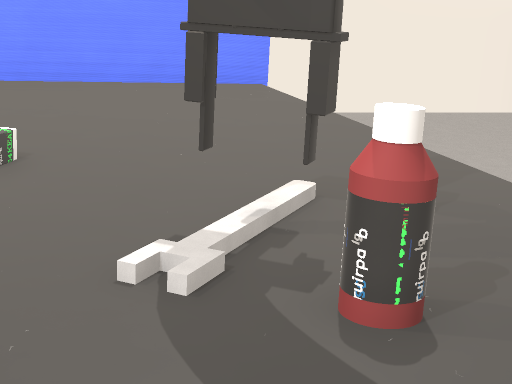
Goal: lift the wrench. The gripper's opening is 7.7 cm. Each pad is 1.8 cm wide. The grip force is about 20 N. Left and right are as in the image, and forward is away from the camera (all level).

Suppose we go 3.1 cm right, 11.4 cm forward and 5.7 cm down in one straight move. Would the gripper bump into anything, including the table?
No
